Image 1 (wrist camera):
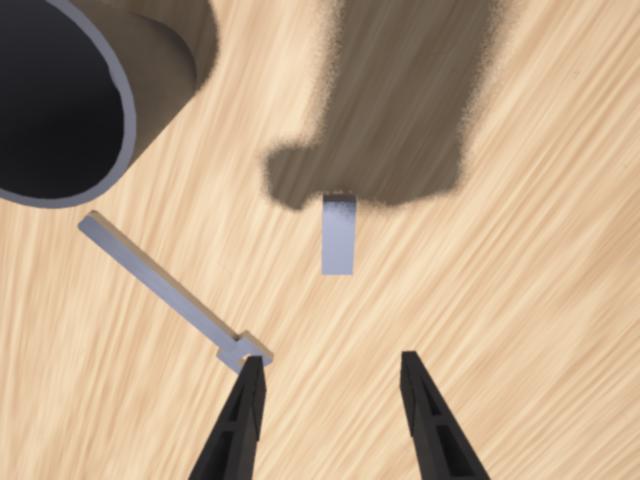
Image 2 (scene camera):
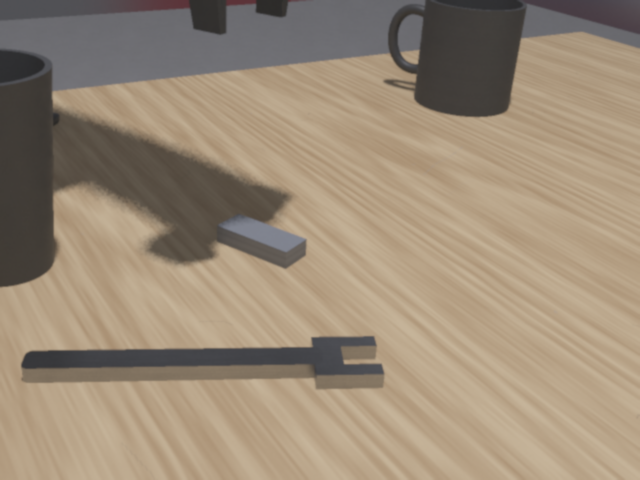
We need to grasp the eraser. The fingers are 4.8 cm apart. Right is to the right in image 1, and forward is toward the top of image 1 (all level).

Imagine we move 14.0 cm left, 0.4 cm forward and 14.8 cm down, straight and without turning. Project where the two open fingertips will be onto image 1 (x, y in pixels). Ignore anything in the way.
[80, 204] and [152, 202]

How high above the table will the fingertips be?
-1.5 cm

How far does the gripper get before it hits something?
About 17.2 cm

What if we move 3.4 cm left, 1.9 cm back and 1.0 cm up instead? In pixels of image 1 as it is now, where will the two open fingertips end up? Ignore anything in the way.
[169, 433] and [304, 429]

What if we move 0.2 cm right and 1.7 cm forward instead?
[266, 335] and [409, 330]

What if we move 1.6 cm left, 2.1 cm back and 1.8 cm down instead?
[234, 378] and [350, 375]
